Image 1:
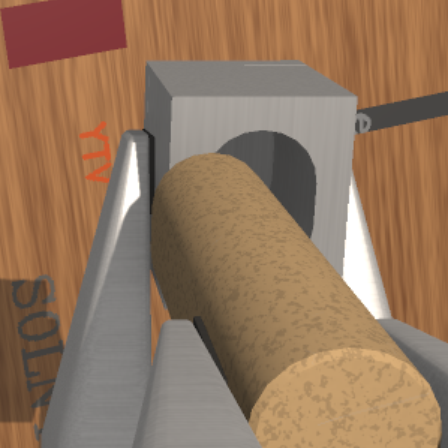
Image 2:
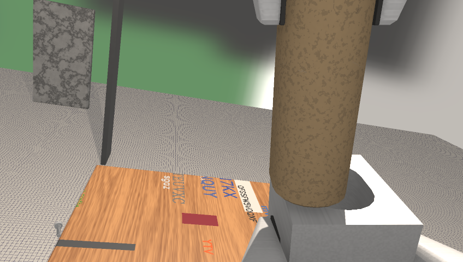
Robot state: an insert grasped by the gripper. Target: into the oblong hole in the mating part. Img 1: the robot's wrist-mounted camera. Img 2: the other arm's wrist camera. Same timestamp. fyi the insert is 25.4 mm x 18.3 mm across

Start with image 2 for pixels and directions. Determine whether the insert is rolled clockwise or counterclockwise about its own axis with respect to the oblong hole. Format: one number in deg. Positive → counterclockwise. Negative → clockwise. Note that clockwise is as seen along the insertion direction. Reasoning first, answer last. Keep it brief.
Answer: Across its tip, its midline runs from x=273, y=181 to x=336, y=181
Matched to the oblong hole, that would run from x=273, y=181 to x=336, y=181
So it's rolled about 0°
=> 0
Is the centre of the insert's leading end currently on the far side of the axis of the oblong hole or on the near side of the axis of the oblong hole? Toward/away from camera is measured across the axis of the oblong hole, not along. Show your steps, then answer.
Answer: Image 2: tip at x=304, y=181, oblong hole at x=332, y=183
Image 1: tip at x=207, y=227, oblong hole at x=258, y=206
Let g be the gap along the axis, d the offset away from image 2's camera, and s the offset to the right in image 2
s ≈ -7.4 mm
In image 2 it looks -0.9 mm out along the axis: 0.88 g + 0.48 d + 0.02 s = -0.9
In image 1 it looks -8.6 mm across the axis (right is positive): 0.82 d + 0.57 s = -8.6
Solving: g = 2.1 mm, d = -5.3 mm
=> Near side
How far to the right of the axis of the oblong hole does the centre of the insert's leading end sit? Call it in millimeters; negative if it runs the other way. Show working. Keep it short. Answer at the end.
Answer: Tip at x=304, y=181, oblong hole at x=332, y=183
Gap along the axis ≈ 2.1 mm
Pushed straight in, it lands at x=304, y=188
Its miss has a component of 28.1 px left
Scale that way ≈ 3.82 px/mm
Offset = 28.1 / 3.82 = 7.4 mm
=> -7.4
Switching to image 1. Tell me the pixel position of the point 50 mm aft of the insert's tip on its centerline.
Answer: x=302, y=401
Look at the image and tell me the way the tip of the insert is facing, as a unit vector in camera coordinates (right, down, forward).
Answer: [-0.01, -0.22, 0.97]
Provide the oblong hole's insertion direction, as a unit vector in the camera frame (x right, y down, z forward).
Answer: [-0.01, -0.22, 0.97]
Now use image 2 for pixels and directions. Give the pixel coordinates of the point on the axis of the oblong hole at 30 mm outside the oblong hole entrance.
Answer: x=347, y=75
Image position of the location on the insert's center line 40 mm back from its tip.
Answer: x=320, y=24
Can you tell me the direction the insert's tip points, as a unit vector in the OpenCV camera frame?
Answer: [0.00, 0.93, 0.36]
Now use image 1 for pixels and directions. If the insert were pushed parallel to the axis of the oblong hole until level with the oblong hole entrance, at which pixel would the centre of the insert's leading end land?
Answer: x=204, y=222
